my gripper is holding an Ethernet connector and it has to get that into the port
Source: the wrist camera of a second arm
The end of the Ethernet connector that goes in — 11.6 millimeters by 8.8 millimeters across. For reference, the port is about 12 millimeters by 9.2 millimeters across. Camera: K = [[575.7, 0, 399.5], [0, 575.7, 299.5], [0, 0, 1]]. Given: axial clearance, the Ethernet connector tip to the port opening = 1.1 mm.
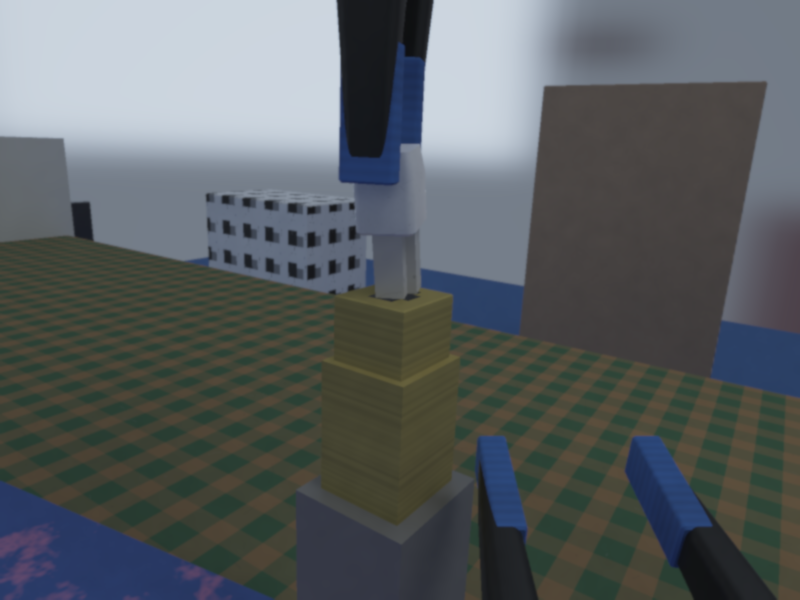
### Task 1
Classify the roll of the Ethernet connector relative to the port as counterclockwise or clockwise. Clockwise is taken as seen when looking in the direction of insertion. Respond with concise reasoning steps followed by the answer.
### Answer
Across its tip, its midline runs from x=377, y=289 to x=414, y=290
Matched to the port, that would run from x=380, y=286 to x=411, y=293
So it's rolled about 23° counterclockwise
Answer: counterclockwise
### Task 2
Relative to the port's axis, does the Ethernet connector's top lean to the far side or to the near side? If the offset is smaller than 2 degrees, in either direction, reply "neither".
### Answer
near side
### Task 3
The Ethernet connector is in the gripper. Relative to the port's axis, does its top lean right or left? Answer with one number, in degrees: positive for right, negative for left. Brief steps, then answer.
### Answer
Tip at x=395, y=289
20 mm back along its center line: x=391, y=204
If it were straight, that would be at x=399, y=203
The difference has a component of 7.3 px left
At about 4.51 px/mm, that's 7.3 / 4.51 = 1.6 mm
Its top leans asin(1.6 / 20) = 5° that way, so its tip points right
Answer: -5
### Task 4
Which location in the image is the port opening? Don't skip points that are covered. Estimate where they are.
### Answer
x=395, y=294
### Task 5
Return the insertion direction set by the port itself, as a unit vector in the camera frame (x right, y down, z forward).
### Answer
[-0.04, 0.96, 0.26]
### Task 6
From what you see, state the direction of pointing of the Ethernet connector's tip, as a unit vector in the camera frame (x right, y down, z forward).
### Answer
[0.04, 0.93, 0.38]
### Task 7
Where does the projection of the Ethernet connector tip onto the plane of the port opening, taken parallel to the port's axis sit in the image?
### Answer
x=395, y=294
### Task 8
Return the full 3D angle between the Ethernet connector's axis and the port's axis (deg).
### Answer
8
